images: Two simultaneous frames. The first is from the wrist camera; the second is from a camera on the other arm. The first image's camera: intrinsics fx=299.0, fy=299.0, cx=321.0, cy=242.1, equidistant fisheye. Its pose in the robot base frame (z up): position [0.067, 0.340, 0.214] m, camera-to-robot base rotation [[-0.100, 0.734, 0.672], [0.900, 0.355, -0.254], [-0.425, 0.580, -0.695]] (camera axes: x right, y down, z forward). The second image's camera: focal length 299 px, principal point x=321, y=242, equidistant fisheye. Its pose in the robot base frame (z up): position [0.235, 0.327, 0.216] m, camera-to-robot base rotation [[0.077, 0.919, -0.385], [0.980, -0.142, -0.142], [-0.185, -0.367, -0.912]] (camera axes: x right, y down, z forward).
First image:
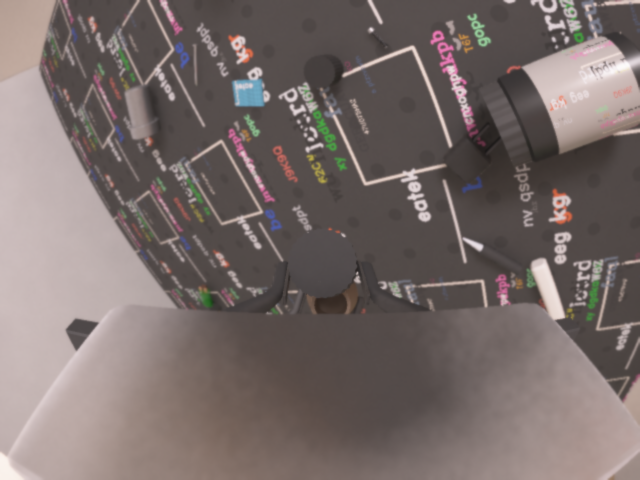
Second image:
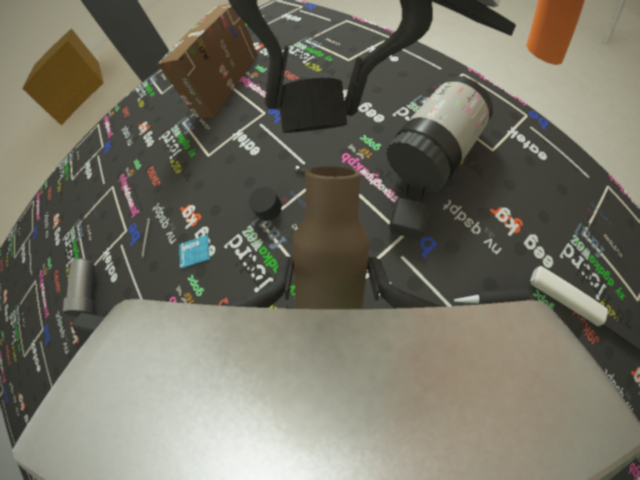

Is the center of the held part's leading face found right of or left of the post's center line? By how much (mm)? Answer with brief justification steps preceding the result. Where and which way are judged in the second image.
Leading end at x=315, y=128, post at x=333, y=171
Gap along the axis ≈ 13.0 mm
Pushed straight on, it lands at x=314, y=161
Its miss has a component of 18.2 px left
Scale that way ≈ 2.8 px/mm
Offset = 18.2 / 2.8 = 6.5 mm
So: 6.5 mm left
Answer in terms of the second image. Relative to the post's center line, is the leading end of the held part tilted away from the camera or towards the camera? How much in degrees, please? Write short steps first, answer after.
If it were straight, the held part would be seen about 86° from end-on
It's seen about 94° from end-on
Its rear end leans 94 - 86 = 8° away from the camera, so its leading end points towards the camera
So: 8 degrees towards
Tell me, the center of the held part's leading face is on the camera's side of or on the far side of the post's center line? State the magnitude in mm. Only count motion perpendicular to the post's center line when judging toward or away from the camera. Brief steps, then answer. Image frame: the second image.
The second image: leading end at x=315, y=128, post at x=333, y=171
The first image: leading end at x=327, y=266, post at x=330, y=305
Let g be the gap along the axis, d the offset away from the second image's camera, and s the offset to the right in the second image
s ≈ -6.5 mm
In the second image it looks 16.4 mm out along the axis: 0.98 g + 0.21 d + 0.01 s = 16.4
In the first image it looks -15.2 mm out along the axis: 0.22 g - 0.96 d + 0.17 s = -15.2
Solving: g = 13.0 mm, d = 17.7 mm
So: 17.7 mm to the far side
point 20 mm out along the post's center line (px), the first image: x=329, y=316
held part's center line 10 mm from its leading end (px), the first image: x=324, y=264
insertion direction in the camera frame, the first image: [0.06, -0.01, 1.00]
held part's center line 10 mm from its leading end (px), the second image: x=311, y=102
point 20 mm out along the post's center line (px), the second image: x=334, y=110
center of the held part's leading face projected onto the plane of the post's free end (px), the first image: x=329, y=264
